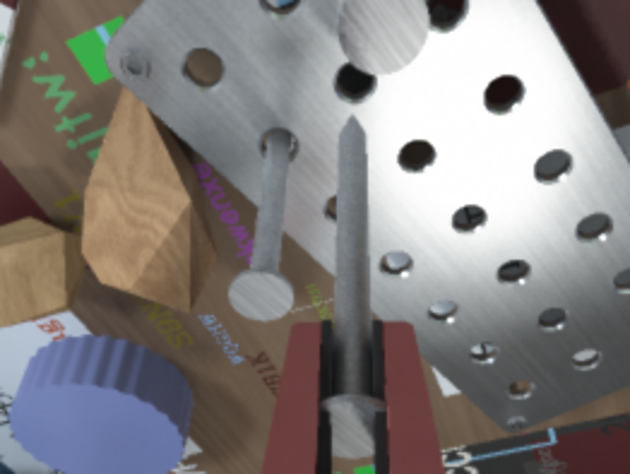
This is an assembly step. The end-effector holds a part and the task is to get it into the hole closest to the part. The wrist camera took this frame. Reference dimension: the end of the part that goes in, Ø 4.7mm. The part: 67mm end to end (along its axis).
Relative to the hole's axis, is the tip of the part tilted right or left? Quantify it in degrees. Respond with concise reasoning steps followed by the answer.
Tip at (352, 116)
50 mm back along its center line: (352, 322)
If it were straight, that would be at (354, 323)
The difference has a component of 2.1 px left
At about 8.01 px/mm, that's 2.1 / 8.01 = 0.3 mm
Its rear end leans asin(0.3 / 50) = 0° that way
Answer: 0°
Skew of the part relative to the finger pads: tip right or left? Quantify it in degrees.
0°
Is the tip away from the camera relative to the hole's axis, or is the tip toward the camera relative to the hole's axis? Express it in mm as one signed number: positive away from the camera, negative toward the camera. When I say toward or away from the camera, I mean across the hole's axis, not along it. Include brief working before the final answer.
Tip at (352, 116), hole at (355, 83)
Gap along the axis ≈ 13.3 mm
Pushed straight in, it lands at (352, 78)
Its miss has a component of 4.9 px toward the camera
Scale that way ≈ 5.41 px/mm
Offset = 4.9 / 5.41 = 0.9 mm
Answer: -0.9
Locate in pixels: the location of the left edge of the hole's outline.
(336, 83)
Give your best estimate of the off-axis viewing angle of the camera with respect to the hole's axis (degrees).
26°
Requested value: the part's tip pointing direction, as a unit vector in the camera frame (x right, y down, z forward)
[0.02, -0.78, 0.63]
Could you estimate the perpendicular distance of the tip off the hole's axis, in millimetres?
1.0 mm
